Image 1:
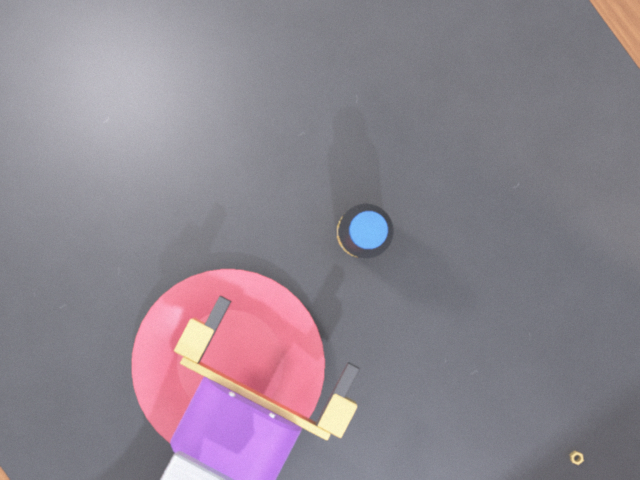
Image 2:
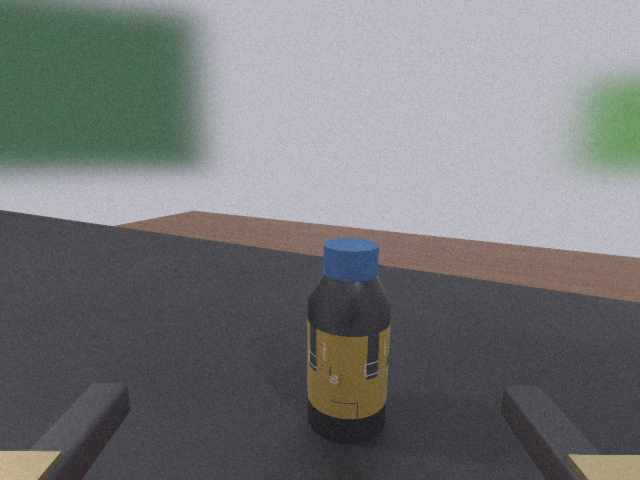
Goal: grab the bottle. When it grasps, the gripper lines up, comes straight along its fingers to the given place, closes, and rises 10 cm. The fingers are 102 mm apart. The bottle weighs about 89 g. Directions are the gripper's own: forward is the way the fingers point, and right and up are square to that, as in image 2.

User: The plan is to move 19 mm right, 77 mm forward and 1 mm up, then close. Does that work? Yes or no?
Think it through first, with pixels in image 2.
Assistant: Open fingertips: (248, 292) and (467, 294)
Their height above the table: 81 mm
Way in: clear.
Between the pads: nothing. They close 3 mm short of it.
Answer: No

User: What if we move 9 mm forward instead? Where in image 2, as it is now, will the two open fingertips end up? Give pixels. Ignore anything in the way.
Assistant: (144, 378) and (487, 381)

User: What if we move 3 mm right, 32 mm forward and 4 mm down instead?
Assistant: (181, 353) and (468, 355)
